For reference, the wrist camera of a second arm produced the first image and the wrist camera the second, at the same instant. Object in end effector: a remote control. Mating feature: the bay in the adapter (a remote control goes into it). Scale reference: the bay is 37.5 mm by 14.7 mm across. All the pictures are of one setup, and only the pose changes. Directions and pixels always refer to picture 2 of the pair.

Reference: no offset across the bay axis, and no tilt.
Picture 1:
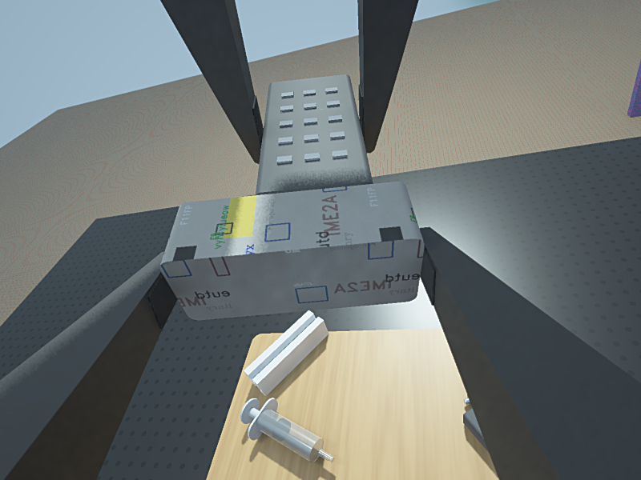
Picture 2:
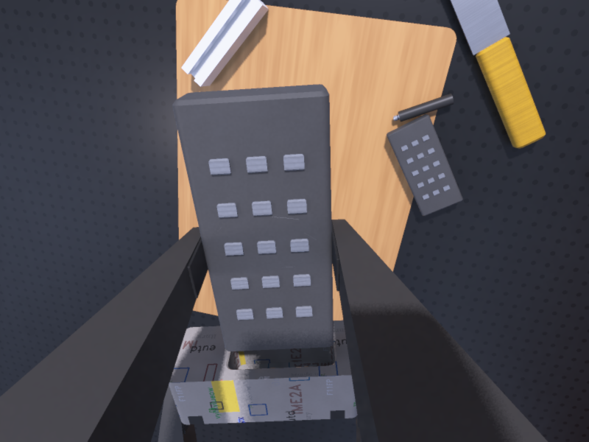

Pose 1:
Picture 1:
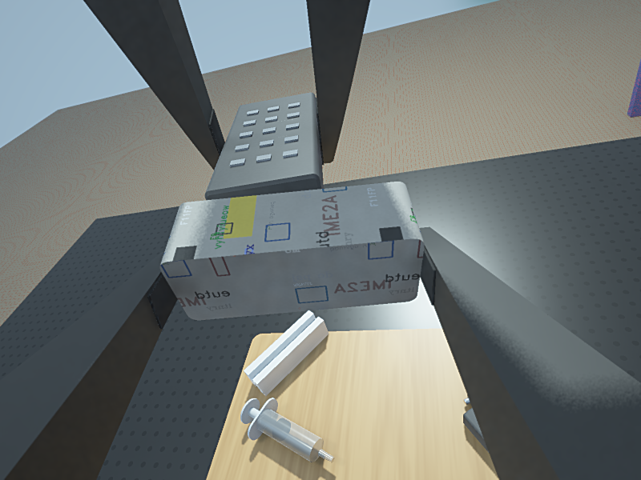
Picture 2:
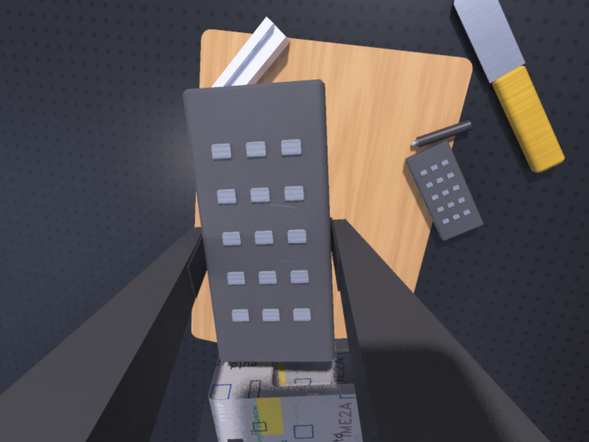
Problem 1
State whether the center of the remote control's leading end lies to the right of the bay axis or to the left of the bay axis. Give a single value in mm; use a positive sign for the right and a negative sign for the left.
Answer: -16
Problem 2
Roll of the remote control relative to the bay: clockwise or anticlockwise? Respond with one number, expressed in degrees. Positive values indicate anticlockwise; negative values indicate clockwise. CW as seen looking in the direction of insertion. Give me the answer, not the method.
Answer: -4
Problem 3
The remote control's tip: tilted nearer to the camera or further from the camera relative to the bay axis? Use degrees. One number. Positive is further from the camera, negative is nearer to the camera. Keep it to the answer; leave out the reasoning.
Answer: -7

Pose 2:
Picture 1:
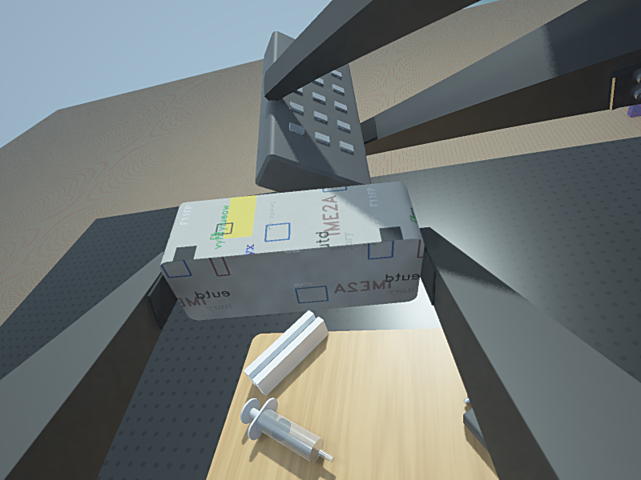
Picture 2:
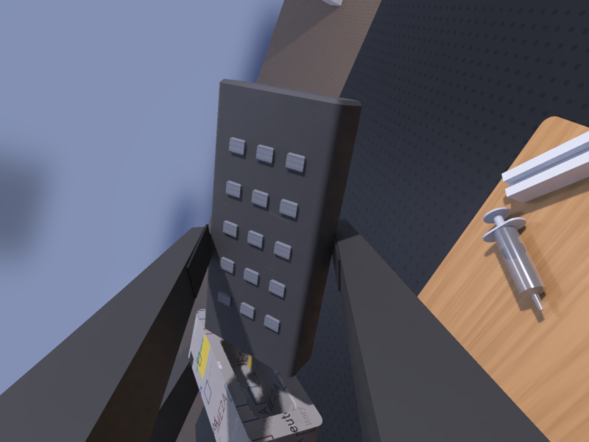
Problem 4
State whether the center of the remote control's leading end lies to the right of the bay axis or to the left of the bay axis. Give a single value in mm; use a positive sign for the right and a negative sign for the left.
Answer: -2
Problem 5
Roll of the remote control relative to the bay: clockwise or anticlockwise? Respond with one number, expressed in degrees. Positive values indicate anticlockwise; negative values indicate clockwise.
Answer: 31
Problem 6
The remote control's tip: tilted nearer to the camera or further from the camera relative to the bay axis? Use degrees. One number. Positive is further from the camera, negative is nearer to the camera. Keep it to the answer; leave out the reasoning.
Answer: 3

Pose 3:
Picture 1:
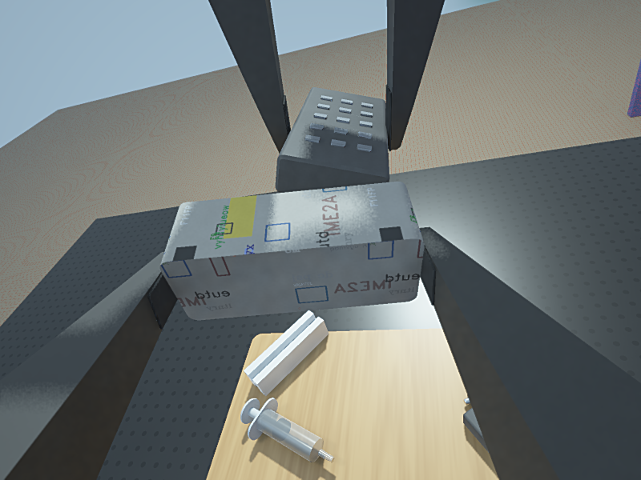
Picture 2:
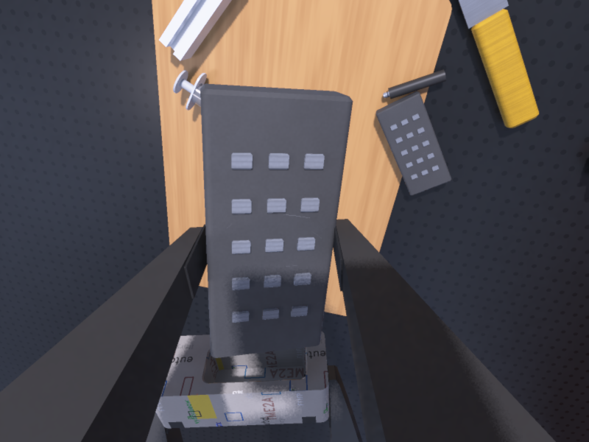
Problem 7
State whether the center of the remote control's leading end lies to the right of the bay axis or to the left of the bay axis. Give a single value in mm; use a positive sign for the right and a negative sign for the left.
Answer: 5
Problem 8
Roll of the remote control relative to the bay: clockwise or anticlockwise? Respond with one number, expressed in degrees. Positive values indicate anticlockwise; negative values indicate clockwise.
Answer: 13
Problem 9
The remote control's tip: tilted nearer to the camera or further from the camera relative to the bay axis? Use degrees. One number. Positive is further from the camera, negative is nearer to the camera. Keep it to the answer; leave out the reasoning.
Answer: -8

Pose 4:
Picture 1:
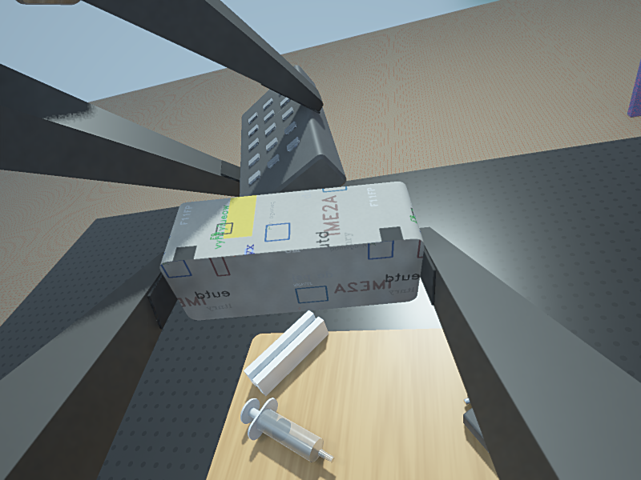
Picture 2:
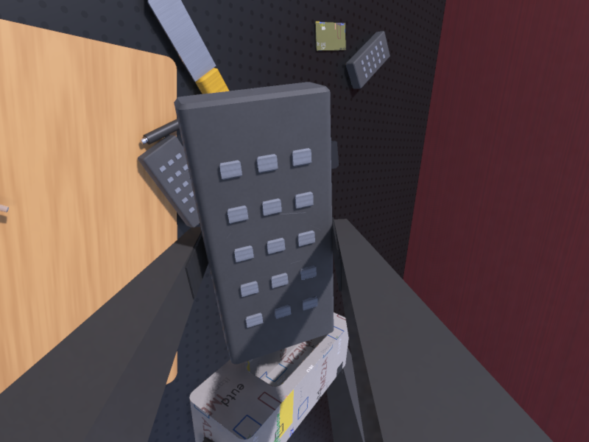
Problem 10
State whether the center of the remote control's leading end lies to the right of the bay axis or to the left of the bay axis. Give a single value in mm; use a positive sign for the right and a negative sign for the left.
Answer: -5
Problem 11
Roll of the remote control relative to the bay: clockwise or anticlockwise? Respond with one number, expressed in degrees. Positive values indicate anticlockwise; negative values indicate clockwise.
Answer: -34
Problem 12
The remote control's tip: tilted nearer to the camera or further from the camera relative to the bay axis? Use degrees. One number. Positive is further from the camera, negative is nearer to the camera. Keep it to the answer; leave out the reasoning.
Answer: 3

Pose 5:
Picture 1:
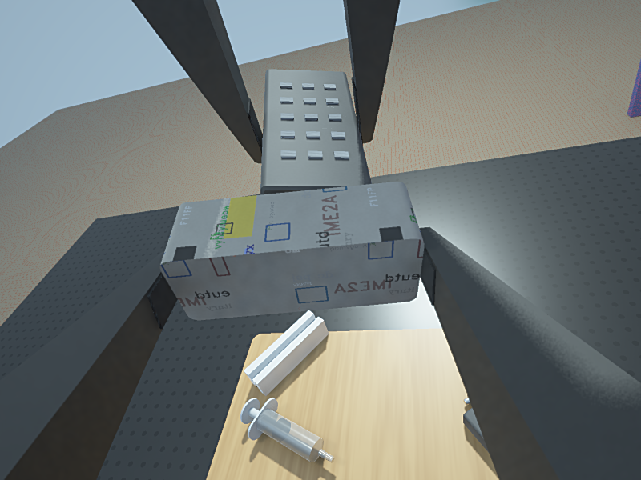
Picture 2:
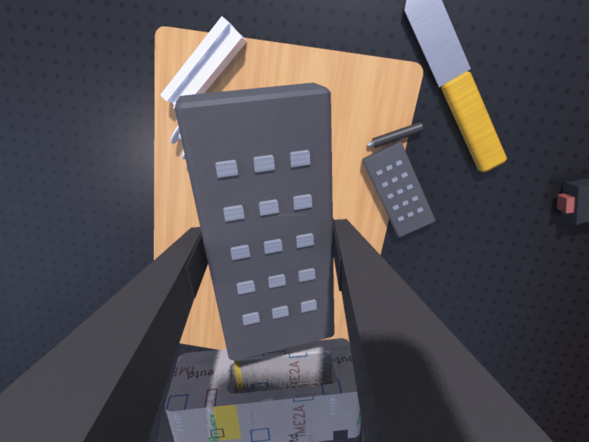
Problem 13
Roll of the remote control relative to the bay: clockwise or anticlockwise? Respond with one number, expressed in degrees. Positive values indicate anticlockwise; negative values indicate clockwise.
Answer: 9
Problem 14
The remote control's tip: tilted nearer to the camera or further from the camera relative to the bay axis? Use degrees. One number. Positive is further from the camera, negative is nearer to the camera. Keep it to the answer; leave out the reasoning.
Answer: 4
